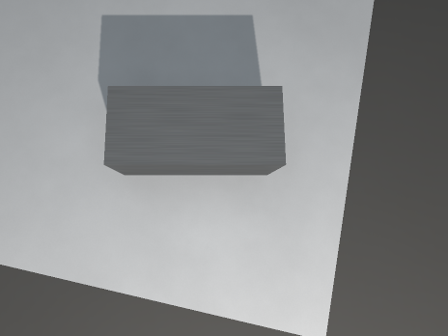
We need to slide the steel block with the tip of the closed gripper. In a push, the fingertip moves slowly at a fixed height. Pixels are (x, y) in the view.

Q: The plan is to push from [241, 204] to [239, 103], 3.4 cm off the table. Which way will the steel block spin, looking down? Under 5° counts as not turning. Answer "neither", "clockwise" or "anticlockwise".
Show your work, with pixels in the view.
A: In the view, it goes mostly up.
The center of mass is at [195, 134].
The push's line passes right of the center of mass.
Pushing up, right of the center of mass, turns it counterclockwise.
Answer: anticlockwise
